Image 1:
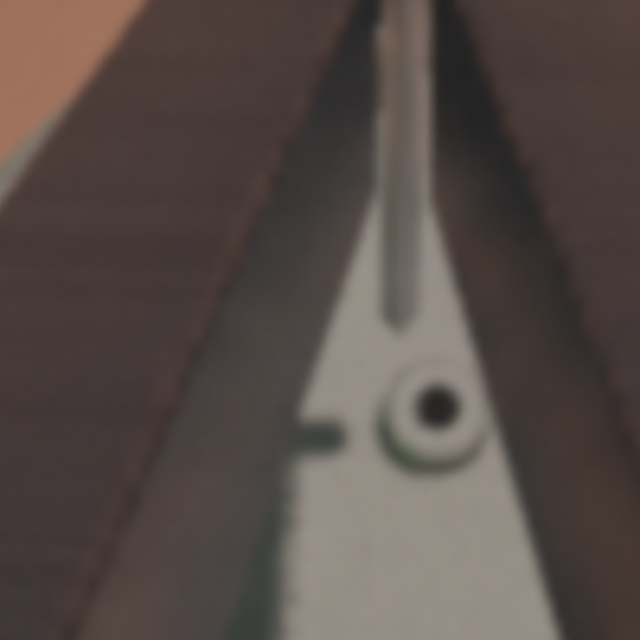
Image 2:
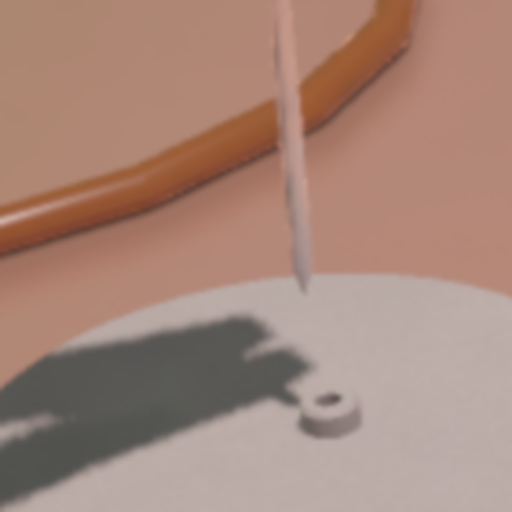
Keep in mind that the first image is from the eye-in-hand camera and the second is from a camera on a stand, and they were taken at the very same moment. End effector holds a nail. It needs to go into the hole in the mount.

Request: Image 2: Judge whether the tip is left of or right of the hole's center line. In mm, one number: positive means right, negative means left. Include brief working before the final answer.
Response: Tip at x=305, y=293, hole at x=328, y=398
Gap along the axis ≈ 9.9 mm
Pushed straight in, it lands at x=321, y=389
Its miss has a component of 5.1 px left
Scale that way ≈ 11.38 px/mm
Offset = 5.1 / 11.38 = 0.4 mm
Answer: -0.4
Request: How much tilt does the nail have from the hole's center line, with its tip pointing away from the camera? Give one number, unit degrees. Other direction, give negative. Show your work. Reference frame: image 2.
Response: If it were straight, the nail would be seen about 60° from end-on
It's seen about 60° from end-on
Its rear end leans 60 - 60 = 0°
Answer: 0
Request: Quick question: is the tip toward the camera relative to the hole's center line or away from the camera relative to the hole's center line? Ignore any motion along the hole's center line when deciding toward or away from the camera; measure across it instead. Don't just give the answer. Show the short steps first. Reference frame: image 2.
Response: Image 2: tip at x=305, y=293, hole at x=328, y=398
Image 1: tip at x=398, y=333, hole at x=436, y=406
Let g be the gap along the axis, d the offset away from image 2's camera, and s the offset to the right in image 2
s ≈ -0.4 mm
In image 2 it looks 9.4 mm out along the axis: 0.86 g + 0.51 d = 9.4
In image 1 it looks -1.7 mm across the axis (right is positive): -0.88 d + 0.47 s = -1.7
Solving: g = 9.9 mm, d = 1.7 mm
Answer: Away
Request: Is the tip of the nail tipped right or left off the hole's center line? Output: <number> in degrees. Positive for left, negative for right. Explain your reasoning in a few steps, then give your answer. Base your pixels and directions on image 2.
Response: Tip at x=305, y=293
20 mm back along its center line: x=287, y=90
If it were straight, that would be at x=270, y=92
The difference has a component of 16.4 px right
At about 11.83 px/mm, that's 16.4 / 11.83 = 1.4 mm
Its rear end leans asin(1.4 / 20) = 4° that way, so its tip points left
Answer: 4
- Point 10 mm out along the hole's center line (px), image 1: x=434, y=339
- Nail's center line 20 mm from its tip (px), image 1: x=402, y=151
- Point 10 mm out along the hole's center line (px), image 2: x=311, y=302
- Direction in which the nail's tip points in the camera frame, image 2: [-0.03, 0.82, 0.57]
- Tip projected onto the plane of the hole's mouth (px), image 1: x=402, y=400
